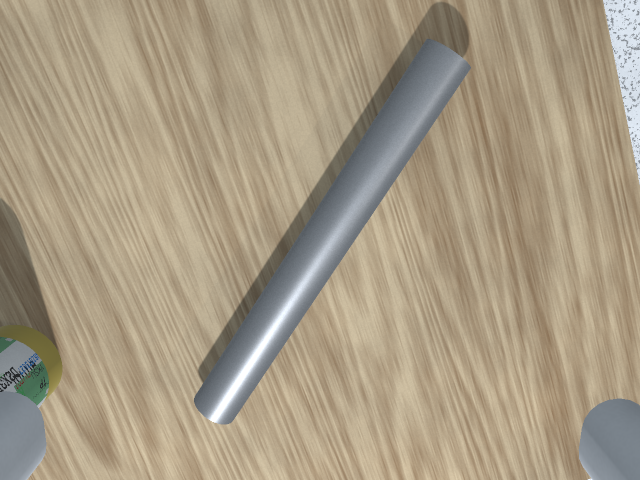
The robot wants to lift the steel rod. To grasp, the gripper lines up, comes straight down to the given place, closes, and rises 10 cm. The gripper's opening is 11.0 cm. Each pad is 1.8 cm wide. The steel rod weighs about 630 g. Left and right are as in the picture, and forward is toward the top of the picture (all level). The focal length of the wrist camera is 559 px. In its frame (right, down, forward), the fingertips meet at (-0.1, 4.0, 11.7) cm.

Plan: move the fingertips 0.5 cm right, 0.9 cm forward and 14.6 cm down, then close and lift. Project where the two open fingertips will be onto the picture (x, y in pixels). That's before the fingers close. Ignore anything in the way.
(206, 229) and (446, 232)

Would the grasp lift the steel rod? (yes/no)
no
